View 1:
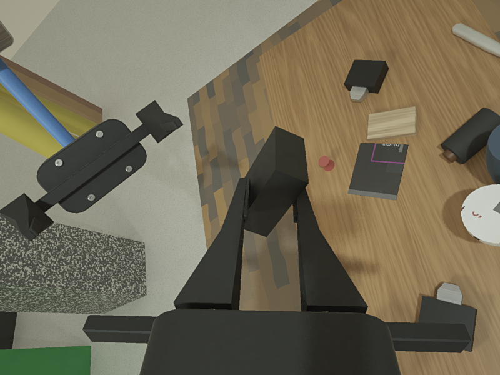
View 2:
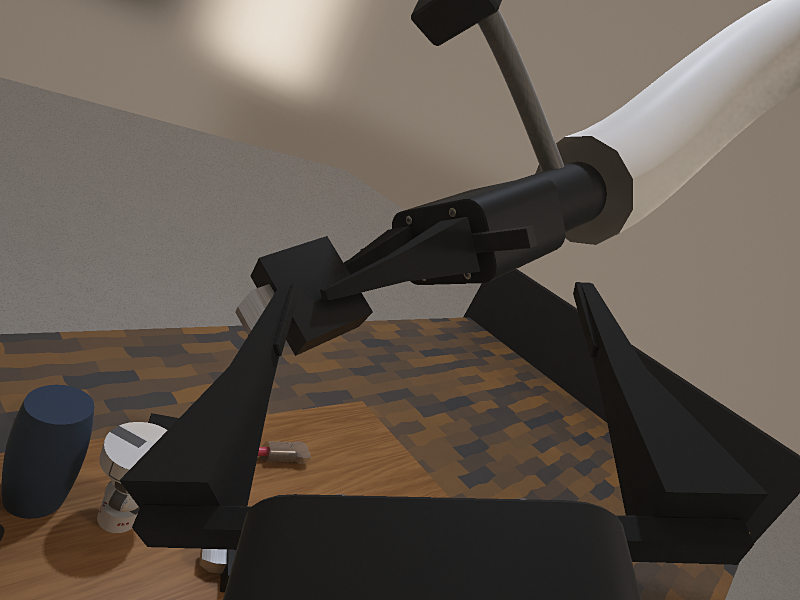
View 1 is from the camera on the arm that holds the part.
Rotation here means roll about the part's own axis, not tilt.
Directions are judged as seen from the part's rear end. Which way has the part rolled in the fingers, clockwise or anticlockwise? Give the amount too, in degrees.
clockwise, 28°

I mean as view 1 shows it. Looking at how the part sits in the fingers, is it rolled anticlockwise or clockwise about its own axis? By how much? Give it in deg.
clockwise, 28°
